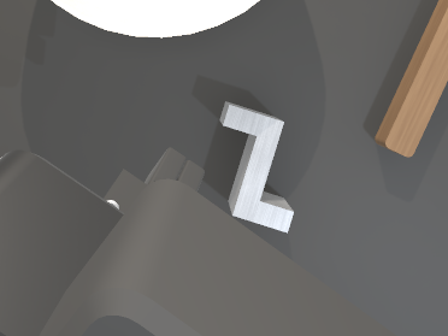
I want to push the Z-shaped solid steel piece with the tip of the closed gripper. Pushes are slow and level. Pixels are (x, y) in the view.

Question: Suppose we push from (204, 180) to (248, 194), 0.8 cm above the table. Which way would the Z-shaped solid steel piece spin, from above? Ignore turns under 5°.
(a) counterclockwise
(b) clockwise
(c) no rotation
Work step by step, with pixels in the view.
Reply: In the view, it goes mostly right.
The center of mass is at (254, 163).
The push's line passes below the center of mass.
Pushing right, below the center of mass, turns it counterclockwise.
Answer: a
